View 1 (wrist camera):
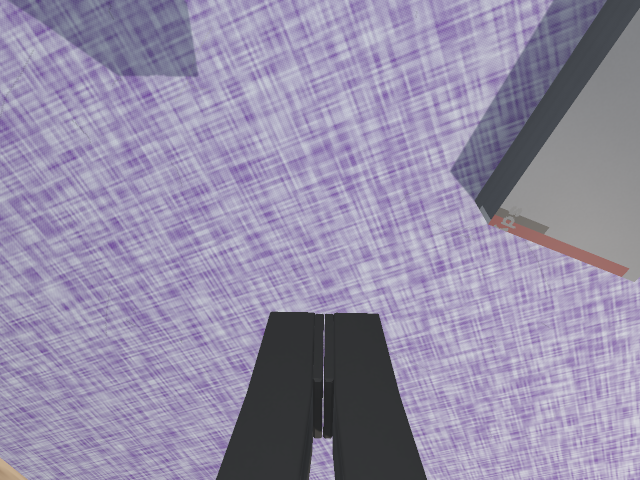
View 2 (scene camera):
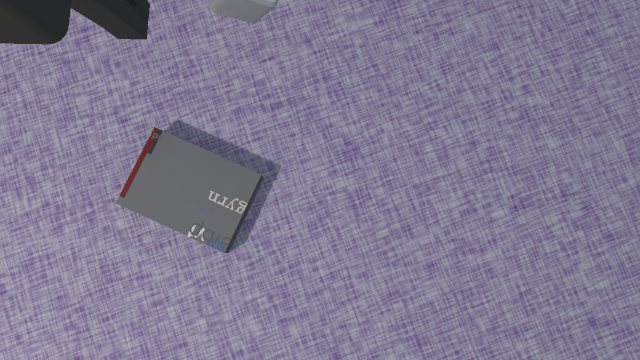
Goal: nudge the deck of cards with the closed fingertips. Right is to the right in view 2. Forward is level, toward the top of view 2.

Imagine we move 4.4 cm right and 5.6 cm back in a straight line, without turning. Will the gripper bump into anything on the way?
No
